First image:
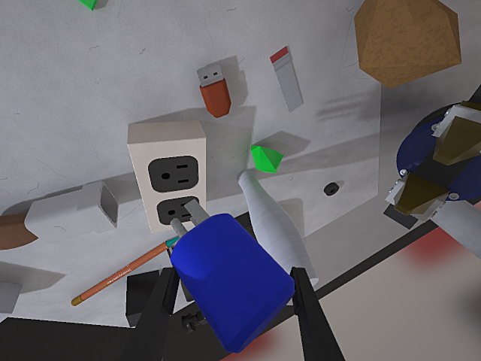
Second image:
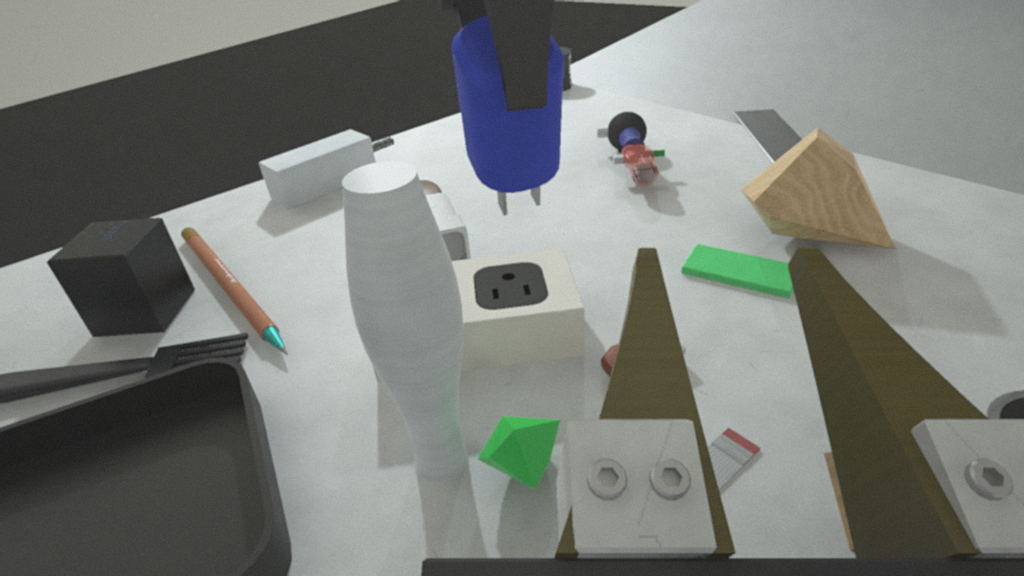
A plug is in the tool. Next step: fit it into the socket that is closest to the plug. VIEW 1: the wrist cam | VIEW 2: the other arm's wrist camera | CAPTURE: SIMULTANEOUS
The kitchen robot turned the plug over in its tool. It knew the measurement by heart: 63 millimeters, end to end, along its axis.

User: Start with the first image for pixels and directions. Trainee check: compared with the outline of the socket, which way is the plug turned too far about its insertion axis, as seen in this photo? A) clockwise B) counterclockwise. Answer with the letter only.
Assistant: B

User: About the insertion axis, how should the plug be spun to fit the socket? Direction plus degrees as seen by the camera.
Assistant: CW 12°

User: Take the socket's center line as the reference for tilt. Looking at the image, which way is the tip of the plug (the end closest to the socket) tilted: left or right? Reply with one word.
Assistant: left

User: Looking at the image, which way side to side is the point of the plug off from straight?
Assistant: Left

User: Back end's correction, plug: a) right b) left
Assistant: b

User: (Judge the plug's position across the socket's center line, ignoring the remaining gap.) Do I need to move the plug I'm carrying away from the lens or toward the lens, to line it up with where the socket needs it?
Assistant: I need to move it away from the lens.

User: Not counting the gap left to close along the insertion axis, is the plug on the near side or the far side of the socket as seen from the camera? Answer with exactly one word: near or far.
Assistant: near

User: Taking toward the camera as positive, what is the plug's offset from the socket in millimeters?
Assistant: 4.8 mm

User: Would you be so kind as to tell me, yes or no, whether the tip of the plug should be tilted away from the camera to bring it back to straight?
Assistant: Yes

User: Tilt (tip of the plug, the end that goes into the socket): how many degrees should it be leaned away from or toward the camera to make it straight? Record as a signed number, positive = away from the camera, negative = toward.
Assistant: 2°

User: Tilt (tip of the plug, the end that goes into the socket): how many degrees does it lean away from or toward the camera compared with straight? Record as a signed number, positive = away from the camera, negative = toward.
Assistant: -2°
